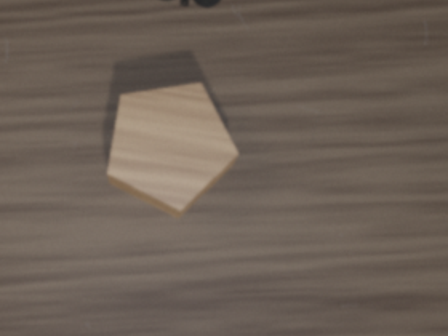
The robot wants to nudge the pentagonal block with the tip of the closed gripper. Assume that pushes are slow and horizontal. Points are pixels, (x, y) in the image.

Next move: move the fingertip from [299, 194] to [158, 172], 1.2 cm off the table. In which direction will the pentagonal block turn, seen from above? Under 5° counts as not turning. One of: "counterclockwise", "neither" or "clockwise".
clockwise
